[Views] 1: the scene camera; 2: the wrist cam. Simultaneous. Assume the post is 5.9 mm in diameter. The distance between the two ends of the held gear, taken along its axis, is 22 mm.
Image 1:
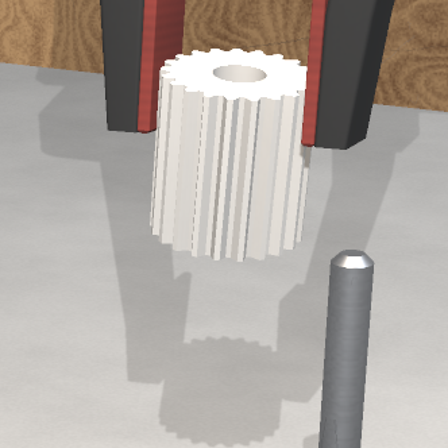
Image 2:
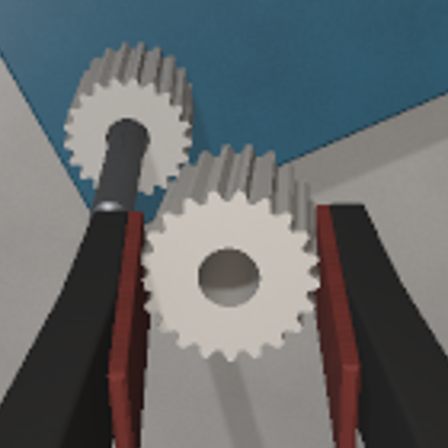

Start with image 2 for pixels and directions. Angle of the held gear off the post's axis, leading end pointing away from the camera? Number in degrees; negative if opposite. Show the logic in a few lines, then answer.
If it were straight, the held gear would be seen about 24° from end-on
It's seen about 18° from end-on
Its back end leans 24 - 18 = 6° towards the camera, so its leading end points away from the camera
Answer: +6

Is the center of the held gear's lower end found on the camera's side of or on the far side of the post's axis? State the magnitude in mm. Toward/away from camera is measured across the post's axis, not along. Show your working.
Image 2: leading end at (239, 220), post at (109, 225)
Image 1: leading end at (225, 230), post at (352, 253)
Let g be the gap along the axis, d the offset away from image 2's camera, and s the offset to the right in image 2
s ≈ 17.4 mm
In image 2 it looks -4.4 mm out along the axis: 0.42 g + 0.9 d - 0.13 s = -4.4
In image 1 it looks 2.3 mm out along the axis: 0.96 g + 0.26 d + 0.08 s = 2.3
Solving: g = 1.8 mm, d = -3.2 mm
Answer: 3.2 mm to the camera's side

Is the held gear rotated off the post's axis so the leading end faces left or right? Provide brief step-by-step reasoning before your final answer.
Leading end at (239, 220)
20 mm back along its center line: (230, 270)
If it were straight, that would be at (242, 288)
The difference has a component of 14.5 px left
At about 8.46 px/mm, that's 14.5 / 8.46 = 1.7 mm
Its back end leans asin(1.7 / 20) = 5° that way, so its leading end points right
Answer: Right
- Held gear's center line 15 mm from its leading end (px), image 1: (234, 127)
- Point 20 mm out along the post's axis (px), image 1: (363, 107)
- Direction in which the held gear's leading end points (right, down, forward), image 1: [-0.03, 0.86, 0.51]
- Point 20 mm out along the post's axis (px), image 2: (95, 294)
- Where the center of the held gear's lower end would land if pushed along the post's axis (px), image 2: (239, 215)
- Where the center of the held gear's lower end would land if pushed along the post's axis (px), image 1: (225, 242)
